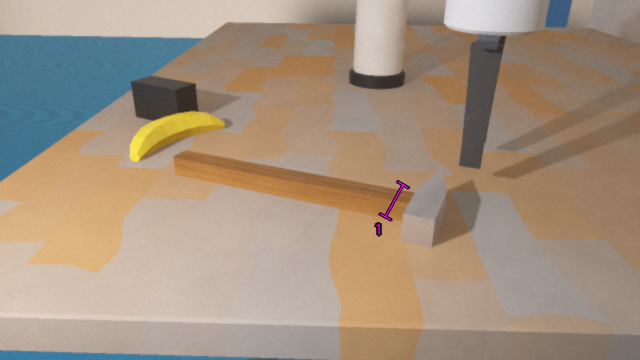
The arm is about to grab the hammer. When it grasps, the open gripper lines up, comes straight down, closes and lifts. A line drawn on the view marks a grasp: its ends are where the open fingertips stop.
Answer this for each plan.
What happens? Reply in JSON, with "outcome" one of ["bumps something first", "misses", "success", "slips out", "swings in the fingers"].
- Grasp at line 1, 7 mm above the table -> {"outcome": "success"}
